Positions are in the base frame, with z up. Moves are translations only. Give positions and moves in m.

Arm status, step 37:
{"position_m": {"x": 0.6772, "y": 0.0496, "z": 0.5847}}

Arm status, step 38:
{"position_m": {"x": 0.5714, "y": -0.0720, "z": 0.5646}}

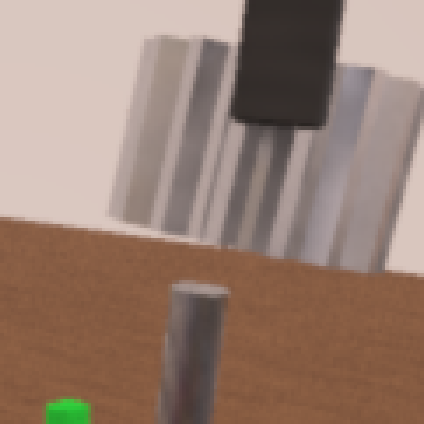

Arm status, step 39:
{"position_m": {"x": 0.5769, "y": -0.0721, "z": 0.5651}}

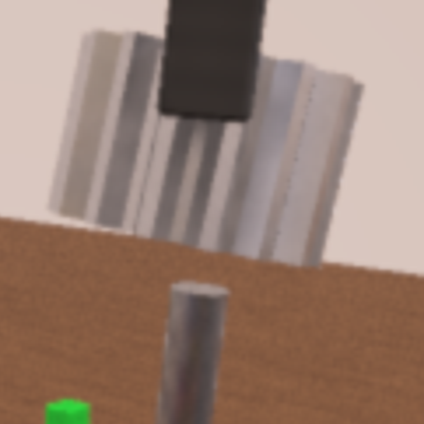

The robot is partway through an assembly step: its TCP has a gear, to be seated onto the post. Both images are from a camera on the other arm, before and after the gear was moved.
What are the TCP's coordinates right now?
{"x": 0.5769, "y": -0.0721, "z": 0.5651}
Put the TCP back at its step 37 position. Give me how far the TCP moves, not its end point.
{"x": 0.1003, "y": 0.1217, "z": 0.0196}
